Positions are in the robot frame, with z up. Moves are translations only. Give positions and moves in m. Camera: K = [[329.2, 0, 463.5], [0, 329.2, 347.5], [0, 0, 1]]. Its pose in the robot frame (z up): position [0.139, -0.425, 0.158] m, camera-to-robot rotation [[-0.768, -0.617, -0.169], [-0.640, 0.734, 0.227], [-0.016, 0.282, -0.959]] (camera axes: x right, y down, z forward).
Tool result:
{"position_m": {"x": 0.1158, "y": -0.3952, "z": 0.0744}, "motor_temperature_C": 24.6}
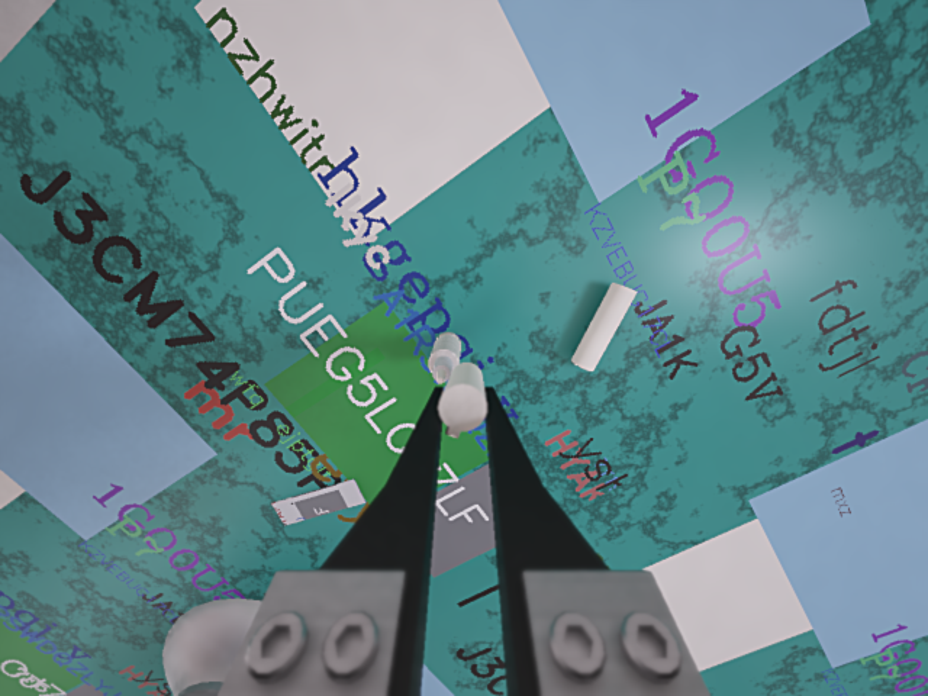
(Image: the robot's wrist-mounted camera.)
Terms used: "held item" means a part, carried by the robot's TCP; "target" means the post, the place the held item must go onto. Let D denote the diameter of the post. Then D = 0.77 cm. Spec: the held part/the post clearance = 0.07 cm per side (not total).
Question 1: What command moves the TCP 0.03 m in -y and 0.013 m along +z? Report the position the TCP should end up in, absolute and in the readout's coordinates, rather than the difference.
{"x": 0.1158, "y": -0.4252, "z": 0.0874}
